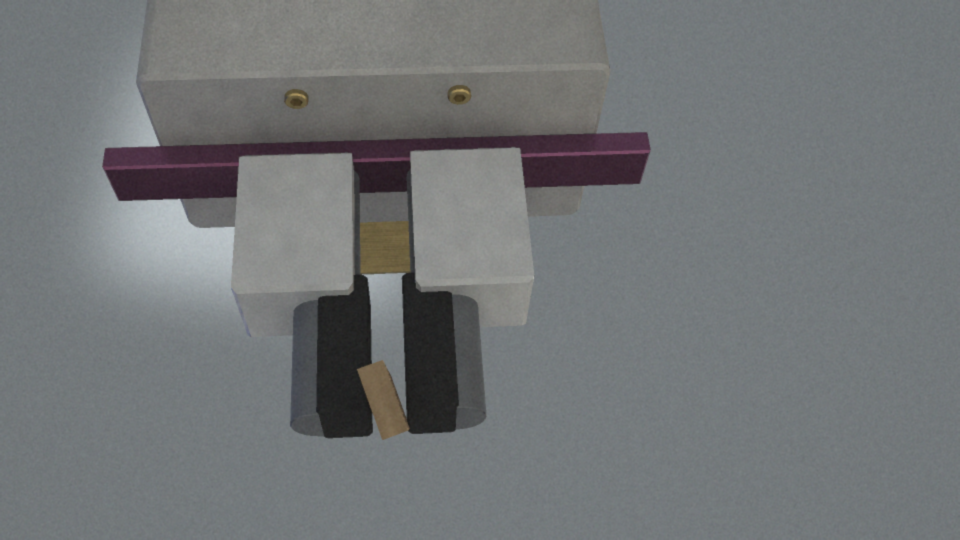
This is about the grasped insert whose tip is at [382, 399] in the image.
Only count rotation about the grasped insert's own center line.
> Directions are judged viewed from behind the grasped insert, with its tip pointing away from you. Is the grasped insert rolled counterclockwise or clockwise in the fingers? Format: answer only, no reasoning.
Clockwise
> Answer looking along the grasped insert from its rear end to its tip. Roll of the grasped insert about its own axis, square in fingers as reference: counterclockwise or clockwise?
Clockwise
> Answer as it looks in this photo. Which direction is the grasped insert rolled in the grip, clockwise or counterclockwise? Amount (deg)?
Counterclockwise, 18°
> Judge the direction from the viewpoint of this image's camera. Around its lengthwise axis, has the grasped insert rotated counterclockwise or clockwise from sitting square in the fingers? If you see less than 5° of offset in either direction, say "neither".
Counterclockwise
